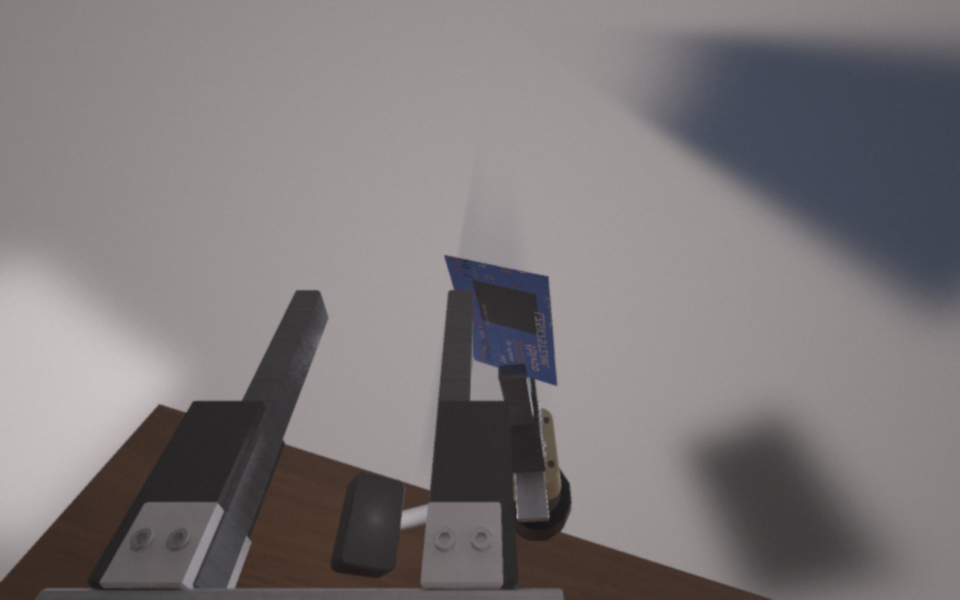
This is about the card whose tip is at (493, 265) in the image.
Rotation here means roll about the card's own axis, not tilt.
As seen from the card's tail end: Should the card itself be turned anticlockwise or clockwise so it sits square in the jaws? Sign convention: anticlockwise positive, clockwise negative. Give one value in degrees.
-26

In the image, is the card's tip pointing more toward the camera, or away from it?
Toward
